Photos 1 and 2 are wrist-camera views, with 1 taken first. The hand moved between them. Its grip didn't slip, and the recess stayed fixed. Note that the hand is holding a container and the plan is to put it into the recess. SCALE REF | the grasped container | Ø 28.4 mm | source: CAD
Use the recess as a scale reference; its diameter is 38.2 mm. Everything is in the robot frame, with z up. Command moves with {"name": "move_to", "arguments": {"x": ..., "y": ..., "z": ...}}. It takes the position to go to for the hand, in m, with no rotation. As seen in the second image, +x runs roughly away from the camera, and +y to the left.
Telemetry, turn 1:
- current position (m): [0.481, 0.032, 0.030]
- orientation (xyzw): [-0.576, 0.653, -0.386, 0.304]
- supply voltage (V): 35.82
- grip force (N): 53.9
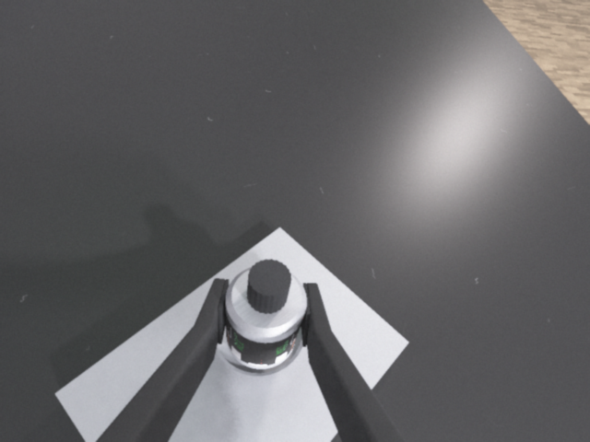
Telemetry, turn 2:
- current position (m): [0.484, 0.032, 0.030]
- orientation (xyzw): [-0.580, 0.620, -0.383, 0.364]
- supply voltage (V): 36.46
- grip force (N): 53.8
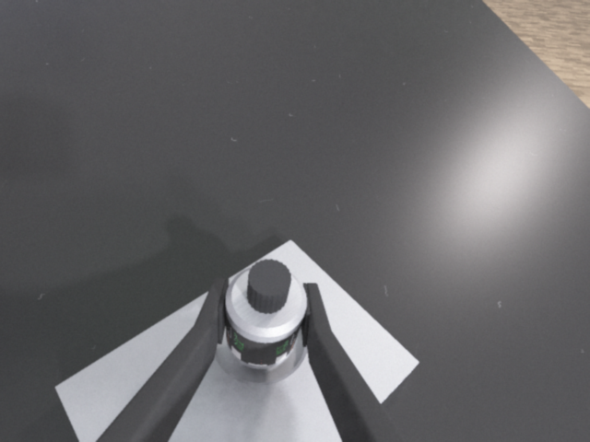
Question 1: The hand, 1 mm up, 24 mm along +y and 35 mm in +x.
{"name": "move_to", "arguments": {"x": 0.519, "y": 0.056, "z": 0.031}}

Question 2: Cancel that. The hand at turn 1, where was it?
[0.481, 0.032, 0.030]

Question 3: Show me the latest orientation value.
[-0.580, 0.620, -0.383, 0.364]

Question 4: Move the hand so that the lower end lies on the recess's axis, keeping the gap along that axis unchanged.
{"name": "move_to", "arguments": {"x": 0.486, "y": 0.032, "z": 0.030}}
